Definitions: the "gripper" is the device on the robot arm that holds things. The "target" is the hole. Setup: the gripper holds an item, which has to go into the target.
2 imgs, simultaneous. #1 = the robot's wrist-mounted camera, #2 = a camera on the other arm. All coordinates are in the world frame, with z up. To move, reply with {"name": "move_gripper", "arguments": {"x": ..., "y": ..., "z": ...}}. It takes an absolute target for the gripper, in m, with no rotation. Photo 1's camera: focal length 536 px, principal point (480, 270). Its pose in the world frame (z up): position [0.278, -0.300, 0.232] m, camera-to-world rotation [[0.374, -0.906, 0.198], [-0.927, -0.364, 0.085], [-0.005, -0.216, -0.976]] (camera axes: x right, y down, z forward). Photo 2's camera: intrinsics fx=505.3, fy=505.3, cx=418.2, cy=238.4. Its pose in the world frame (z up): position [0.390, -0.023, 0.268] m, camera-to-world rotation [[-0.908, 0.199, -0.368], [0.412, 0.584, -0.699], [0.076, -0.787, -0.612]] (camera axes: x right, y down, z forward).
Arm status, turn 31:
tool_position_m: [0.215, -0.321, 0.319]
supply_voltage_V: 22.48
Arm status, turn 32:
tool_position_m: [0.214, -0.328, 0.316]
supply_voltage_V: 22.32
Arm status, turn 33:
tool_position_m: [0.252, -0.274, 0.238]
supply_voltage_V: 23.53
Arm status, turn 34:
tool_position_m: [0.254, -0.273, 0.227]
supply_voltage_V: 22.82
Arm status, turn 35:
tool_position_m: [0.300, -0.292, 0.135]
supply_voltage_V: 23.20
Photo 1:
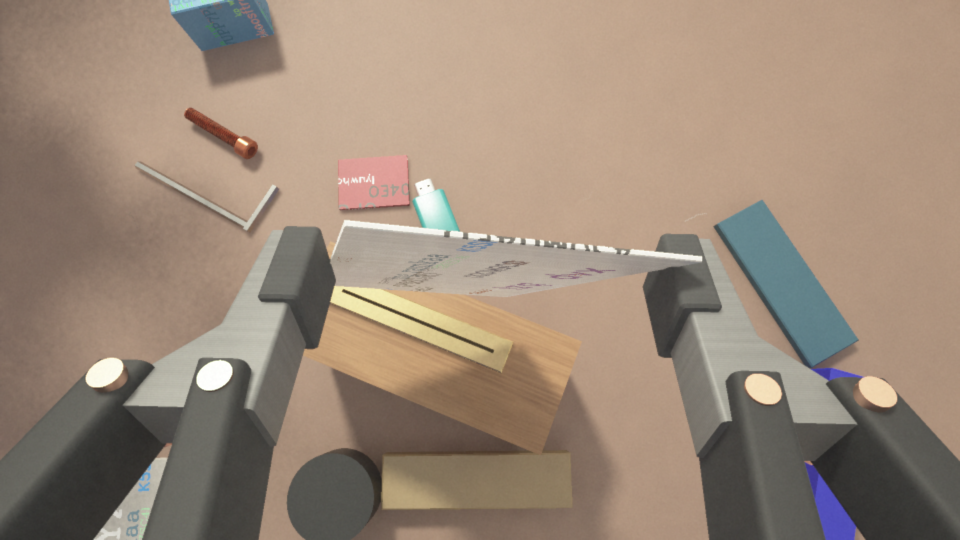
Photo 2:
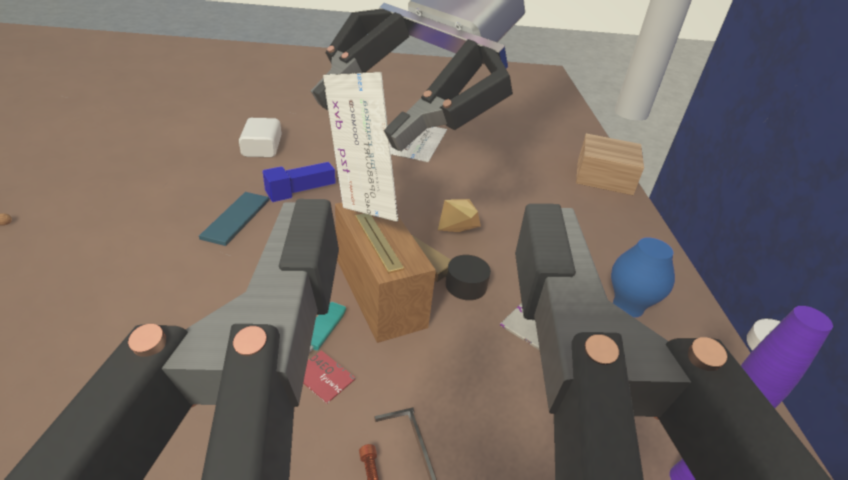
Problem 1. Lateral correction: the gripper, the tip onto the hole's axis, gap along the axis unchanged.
{"name": "move_gripper", "arguments": {"x": 0.293, "y": -0.292, "z": 0.135}}
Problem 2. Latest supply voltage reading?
23.20 V
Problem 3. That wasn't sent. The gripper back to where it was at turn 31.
{"name": "move_gripper", "arguments": {"x": 0.215, "y": -0.321, "z": 0.319}}
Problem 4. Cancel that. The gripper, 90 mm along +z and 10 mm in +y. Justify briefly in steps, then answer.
Now at [0.300, -0.292, 0.135]
Move by [0.000, 0.010, 0.090]
x: 0.300 + 0.000 = 0.300
y: -0.292 + 0.010 = -0.282
z: 0.135 + 0.090 = 0.225
Answer: {"name": "move_gripper", "arguments": {"x": 0.300, "y": -0.282, "z": 0.225}}
